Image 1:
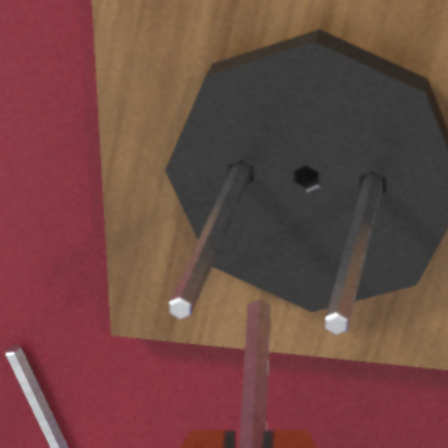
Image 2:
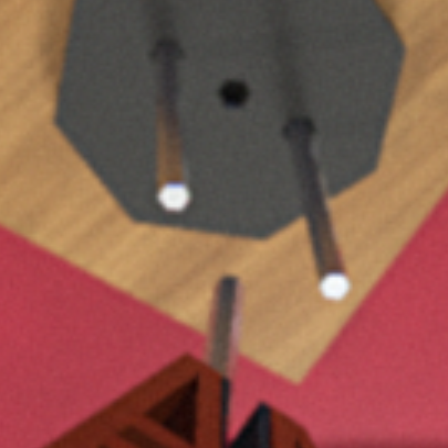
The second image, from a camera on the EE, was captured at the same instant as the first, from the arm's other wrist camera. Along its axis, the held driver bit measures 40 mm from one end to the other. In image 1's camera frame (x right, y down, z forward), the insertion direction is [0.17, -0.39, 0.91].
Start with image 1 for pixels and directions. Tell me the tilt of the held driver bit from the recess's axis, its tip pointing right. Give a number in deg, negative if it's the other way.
-10
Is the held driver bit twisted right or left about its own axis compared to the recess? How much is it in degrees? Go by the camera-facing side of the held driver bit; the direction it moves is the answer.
0°
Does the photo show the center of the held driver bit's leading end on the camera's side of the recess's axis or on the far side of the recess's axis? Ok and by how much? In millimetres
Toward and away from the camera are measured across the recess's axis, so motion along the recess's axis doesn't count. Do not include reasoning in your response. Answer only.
Camera's side, 4 mm
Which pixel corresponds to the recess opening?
(306, 178)
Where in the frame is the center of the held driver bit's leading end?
(259, 308)
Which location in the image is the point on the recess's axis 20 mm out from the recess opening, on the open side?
(281, 248)
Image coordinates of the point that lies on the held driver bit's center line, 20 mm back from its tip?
(253, 423)
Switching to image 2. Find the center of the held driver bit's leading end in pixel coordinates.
(229, 286)
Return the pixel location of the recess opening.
(233, 93)
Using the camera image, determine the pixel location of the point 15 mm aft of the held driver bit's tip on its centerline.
(220, 355)
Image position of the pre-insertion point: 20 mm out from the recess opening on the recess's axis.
(244, 168)
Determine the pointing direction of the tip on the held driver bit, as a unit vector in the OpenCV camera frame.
[0.05, -0.15, 0.99]
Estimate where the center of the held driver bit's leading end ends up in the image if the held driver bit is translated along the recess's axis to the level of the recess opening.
(210, 113)
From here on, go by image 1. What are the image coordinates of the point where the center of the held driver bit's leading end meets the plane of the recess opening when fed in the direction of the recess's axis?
(313, 156)
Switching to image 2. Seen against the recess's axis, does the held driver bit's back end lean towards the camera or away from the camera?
Towards
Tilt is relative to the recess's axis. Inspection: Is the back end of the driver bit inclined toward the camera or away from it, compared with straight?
The back end is inclined 9° toward the camera.
